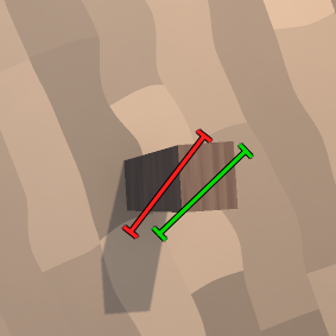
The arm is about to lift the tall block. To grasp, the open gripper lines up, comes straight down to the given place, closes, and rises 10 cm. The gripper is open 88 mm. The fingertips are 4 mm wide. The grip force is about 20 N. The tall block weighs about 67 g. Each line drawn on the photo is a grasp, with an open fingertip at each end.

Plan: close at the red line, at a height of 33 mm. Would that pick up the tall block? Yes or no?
Yes
